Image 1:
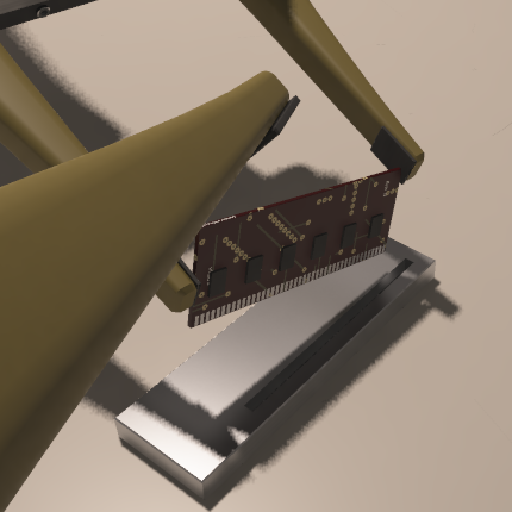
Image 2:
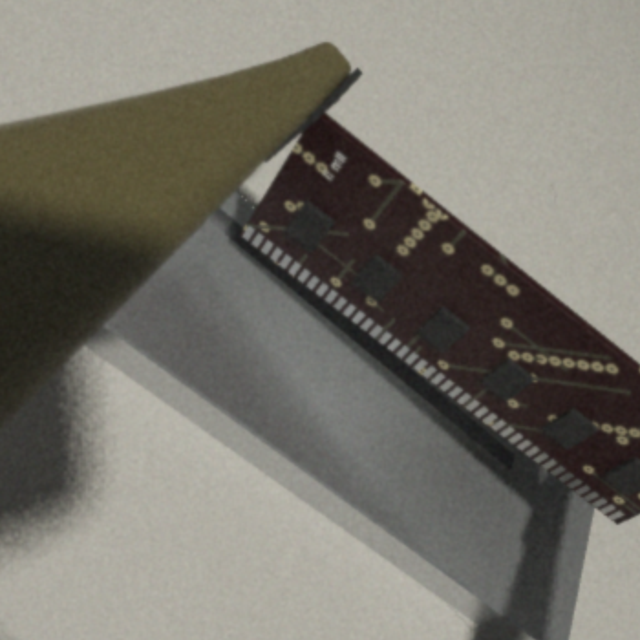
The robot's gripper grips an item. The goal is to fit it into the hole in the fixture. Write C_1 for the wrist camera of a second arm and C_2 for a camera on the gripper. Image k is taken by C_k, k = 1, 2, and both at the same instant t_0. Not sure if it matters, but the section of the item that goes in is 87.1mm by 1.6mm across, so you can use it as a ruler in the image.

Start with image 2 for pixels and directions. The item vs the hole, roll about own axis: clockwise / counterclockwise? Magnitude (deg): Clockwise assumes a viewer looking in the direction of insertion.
8° clockwise
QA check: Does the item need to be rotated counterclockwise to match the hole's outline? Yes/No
Yes
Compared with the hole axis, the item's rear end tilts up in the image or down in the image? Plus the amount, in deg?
12° up
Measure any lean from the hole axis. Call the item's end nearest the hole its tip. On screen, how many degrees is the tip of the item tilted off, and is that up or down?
12°, down
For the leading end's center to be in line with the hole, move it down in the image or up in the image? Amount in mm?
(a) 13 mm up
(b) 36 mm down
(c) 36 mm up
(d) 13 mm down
a
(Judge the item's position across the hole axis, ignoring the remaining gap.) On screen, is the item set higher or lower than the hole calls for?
lower
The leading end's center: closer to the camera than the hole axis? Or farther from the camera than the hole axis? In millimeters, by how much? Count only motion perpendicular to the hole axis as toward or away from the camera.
5 mm closer
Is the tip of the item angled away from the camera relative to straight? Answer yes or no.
yes
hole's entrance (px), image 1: (336, 327)
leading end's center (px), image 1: (296, 285)
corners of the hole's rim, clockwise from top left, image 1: (243, 405), (405, 258), (413, 262), (253, 411)
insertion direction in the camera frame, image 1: [-0.05, 0.77, 0.64]
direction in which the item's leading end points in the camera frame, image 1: [-0.19, 0.87, 0.46]
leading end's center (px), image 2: (436, 382)
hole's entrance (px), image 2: (366, 340)
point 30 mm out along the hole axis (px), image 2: (468, 291)
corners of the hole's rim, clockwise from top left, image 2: (194, 186), (515, 455), (510, 470), (183, 200)
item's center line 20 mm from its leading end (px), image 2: (492, 333)
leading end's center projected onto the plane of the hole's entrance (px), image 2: (372, 408)
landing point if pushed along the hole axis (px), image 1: (297, 324)
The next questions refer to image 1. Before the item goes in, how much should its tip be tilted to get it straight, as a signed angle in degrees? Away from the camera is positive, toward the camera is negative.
+11°
